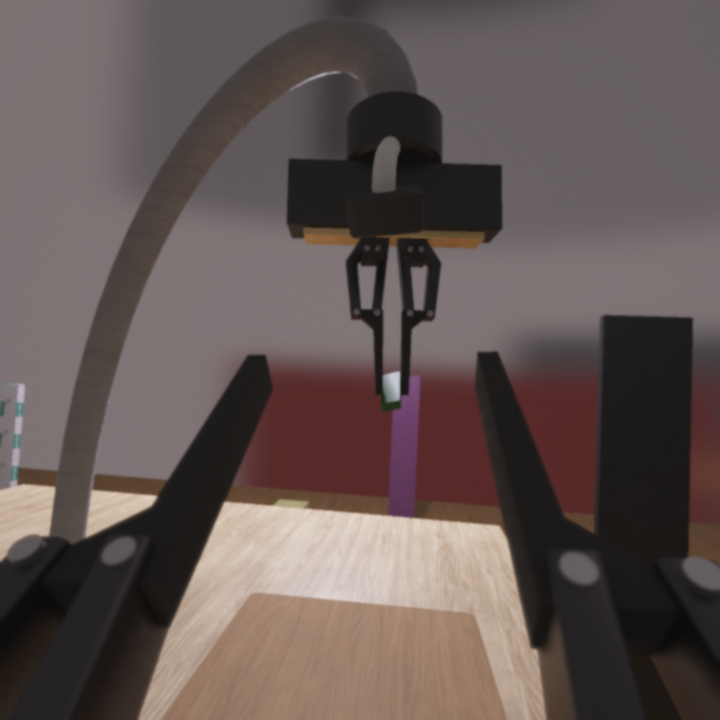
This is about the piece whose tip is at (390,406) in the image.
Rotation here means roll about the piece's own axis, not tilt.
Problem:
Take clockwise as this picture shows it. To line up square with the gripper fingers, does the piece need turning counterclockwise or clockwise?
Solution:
clockwise
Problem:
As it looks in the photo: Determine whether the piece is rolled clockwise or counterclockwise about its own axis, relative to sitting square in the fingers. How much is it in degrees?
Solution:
16 deg counterclockwise
